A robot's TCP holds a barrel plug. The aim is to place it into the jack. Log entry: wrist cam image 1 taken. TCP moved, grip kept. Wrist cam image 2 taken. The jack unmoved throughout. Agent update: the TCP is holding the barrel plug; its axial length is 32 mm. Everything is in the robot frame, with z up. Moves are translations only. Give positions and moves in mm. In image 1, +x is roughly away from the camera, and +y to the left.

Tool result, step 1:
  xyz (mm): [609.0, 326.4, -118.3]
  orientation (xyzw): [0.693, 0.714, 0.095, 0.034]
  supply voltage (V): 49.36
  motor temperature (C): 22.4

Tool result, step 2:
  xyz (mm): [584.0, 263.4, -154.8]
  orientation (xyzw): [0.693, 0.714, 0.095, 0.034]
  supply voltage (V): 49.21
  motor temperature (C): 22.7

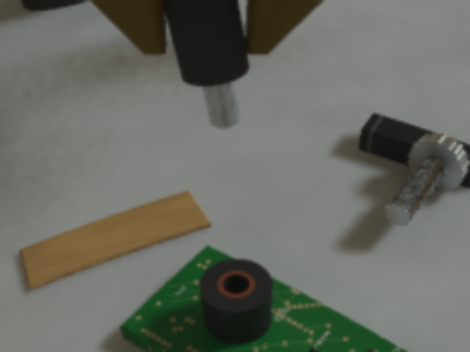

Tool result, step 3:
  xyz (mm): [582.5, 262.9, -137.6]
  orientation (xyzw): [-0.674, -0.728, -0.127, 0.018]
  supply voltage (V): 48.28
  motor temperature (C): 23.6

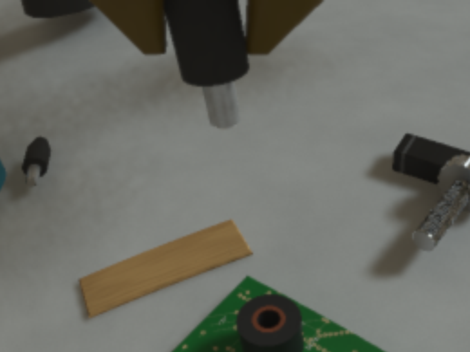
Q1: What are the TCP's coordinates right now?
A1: [582.5, 262.9, -137.6]
